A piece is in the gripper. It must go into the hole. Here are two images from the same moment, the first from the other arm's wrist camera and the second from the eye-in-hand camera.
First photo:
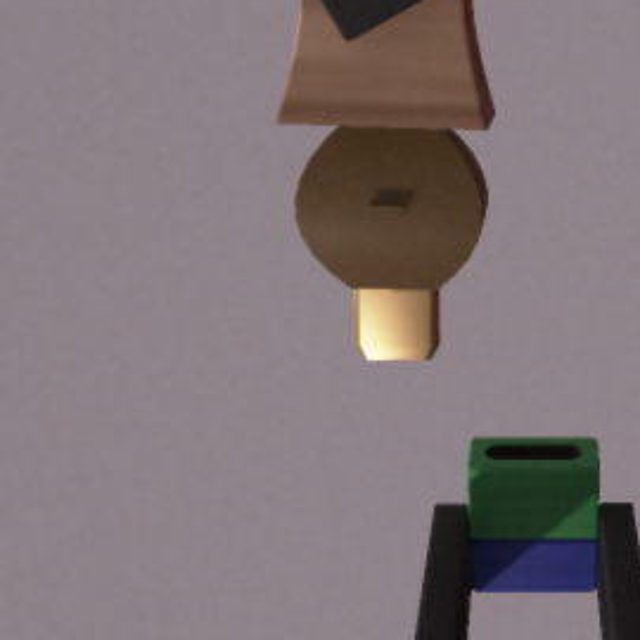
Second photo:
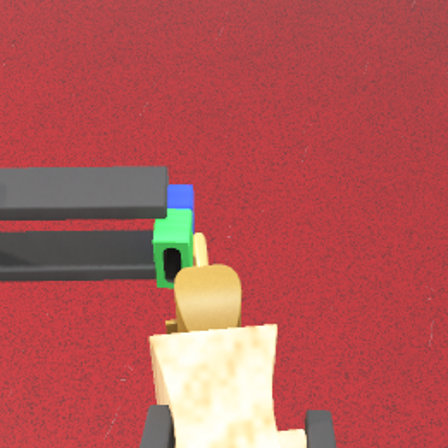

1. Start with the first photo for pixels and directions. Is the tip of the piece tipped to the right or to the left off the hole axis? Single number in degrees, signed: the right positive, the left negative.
-2
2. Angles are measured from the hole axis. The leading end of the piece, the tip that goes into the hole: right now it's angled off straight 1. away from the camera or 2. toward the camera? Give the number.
2
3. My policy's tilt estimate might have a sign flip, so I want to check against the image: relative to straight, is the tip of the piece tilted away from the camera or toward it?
The tip is tilted toward the camera.
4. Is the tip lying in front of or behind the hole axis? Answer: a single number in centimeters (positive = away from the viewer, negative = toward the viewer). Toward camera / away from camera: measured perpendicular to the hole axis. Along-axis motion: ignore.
1.02
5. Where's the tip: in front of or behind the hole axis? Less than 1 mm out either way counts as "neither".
Behind
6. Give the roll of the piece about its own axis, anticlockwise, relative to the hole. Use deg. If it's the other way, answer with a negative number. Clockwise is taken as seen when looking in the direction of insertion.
0
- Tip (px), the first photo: (397, 356)
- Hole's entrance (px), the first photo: (533, 452)
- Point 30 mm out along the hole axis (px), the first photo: (532, 272)
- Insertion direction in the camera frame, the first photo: [-0.01, 0.89, 0.45]
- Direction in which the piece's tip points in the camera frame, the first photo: [-0.03, 0.95, 0.32]
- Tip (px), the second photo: (198, 247)
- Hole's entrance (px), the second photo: (172, 266)
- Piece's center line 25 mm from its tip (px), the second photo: (209, 325)
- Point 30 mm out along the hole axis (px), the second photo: (165, 350)
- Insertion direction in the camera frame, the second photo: [0.00, -0.79, 0.61]
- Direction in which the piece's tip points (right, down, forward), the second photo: [-0.14, -0.80, 0.58]
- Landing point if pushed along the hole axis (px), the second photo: (200, 212)
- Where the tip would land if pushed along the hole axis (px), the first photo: (402, 426)
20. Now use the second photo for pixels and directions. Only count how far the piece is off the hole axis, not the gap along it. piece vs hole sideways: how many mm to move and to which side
6.7 mm, left
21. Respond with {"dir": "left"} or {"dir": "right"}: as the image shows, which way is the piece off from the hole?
{"dir": "right"}
